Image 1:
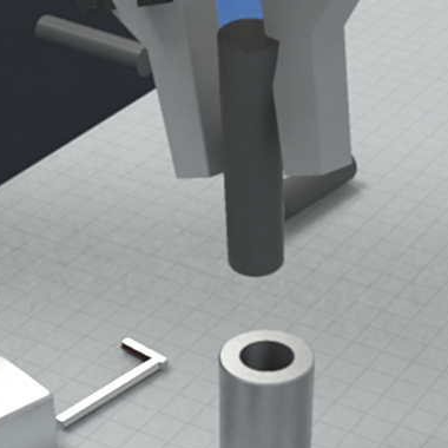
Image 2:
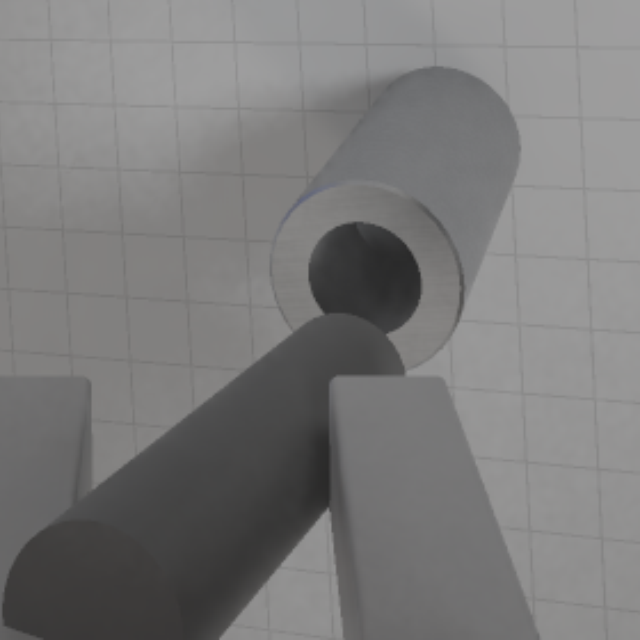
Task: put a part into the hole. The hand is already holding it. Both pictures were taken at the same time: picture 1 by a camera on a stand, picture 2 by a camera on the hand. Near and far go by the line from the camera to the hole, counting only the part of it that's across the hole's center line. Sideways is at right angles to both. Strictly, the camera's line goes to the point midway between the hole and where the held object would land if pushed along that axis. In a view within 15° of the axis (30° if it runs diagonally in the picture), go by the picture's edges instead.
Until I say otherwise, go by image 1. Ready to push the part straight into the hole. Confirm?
No. Swing the part's back end 9° further from the camera, pivoting on its leading end. Shift the part 3 mm to the right and 2 mm nearer to the camera. Then guide it straight in.
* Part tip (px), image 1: x=256, y=258
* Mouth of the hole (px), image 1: x=266, y=356
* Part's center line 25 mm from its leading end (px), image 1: x=253, y=156
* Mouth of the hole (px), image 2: x=364, y=279
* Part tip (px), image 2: x=343, y=380
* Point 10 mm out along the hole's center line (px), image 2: x=342, y=318
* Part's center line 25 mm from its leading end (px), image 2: x=245, y=475
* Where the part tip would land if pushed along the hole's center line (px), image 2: x=394, y=283
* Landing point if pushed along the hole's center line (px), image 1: x=254, y=351
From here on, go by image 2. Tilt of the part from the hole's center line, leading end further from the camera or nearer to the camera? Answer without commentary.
Further
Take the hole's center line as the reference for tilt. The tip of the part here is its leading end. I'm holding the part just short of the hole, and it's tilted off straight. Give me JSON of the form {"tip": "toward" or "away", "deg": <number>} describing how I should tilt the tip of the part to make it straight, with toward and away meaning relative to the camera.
{"tip": "toward", "deg": 6}
